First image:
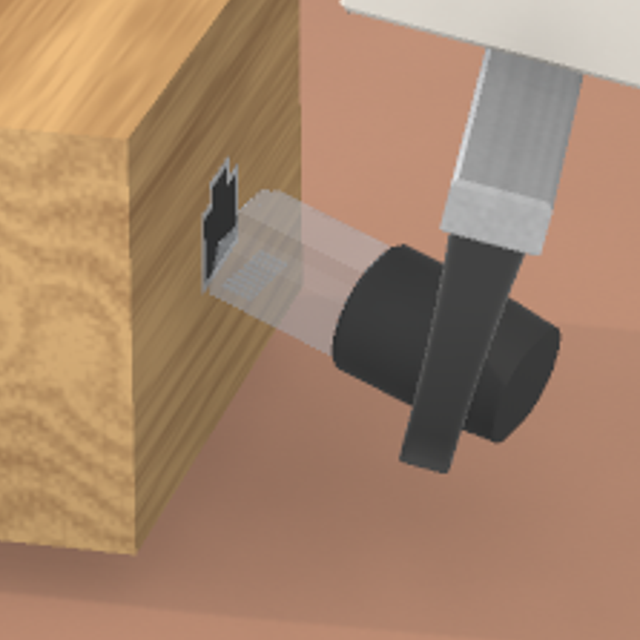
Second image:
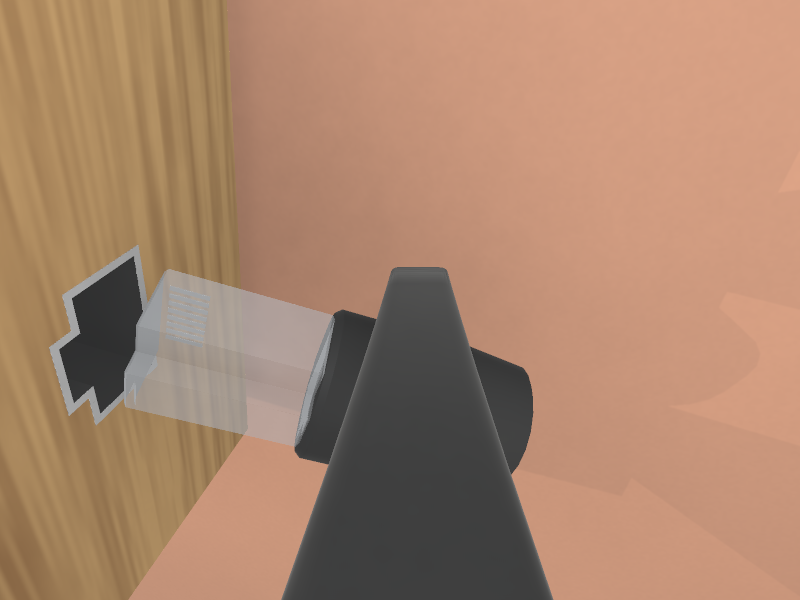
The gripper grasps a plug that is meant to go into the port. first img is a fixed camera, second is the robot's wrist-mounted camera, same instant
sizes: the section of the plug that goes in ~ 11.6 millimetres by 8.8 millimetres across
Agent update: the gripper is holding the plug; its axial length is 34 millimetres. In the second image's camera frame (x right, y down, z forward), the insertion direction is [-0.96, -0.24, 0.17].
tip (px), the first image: [241, 240]
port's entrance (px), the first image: [220, 228]
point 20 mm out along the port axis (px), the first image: [410, 246]
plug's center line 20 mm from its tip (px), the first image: [409, 325]
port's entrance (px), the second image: [116, 335]
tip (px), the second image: [148, 338]
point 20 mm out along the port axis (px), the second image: [333, 397]
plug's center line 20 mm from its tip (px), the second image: [366, 394]
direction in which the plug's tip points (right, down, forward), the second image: [-0.94, -0.28, -0.19]
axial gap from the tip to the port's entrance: 2 mm
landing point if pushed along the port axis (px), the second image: [124, 332]
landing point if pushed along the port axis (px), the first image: [219, 238]
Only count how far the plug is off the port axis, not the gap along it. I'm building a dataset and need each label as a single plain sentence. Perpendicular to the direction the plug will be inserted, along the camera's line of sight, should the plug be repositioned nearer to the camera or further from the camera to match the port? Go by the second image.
It should be repositioned nearer to the camera.
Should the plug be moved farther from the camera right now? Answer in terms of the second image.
No
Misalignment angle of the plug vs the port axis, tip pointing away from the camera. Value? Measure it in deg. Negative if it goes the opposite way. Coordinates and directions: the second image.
-21
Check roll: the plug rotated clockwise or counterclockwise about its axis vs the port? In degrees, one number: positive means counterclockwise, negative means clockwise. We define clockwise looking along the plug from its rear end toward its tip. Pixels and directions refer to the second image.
10
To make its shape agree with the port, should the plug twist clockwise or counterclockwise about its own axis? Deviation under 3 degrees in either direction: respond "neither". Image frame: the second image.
clockwise
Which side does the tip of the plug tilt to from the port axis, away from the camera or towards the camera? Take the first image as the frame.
away
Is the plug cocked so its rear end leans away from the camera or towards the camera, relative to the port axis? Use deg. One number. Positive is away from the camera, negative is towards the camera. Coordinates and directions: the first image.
-6
